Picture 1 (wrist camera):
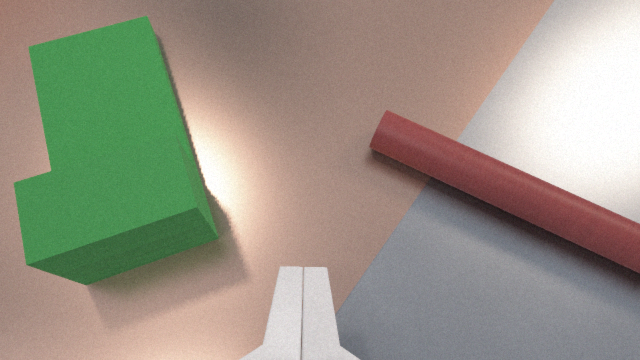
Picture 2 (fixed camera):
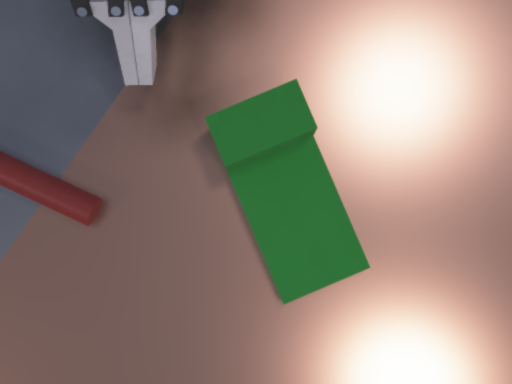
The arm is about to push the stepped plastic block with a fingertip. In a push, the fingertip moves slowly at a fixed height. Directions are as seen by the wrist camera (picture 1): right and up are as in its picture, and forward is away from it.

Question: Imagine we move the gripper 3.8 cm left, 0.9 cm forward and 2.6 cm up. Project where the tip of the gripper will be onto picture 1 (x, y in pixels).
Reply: (182, 203)

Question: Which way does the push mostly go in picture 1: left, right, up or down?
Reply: left

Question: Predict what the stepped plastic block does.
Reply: It slides along with almost no turn.

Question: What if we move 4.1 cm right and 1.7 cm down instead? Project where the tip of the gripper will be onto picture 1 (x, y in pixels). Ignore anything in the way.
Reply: (441, 353)

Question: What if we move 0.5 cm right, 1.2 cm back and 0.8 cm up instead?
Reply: (318, 276)

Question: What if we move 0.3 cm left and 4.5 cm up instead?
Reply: (293, 139)

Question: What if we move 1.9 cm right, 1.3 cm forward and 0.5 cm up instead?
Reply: (363, 268)
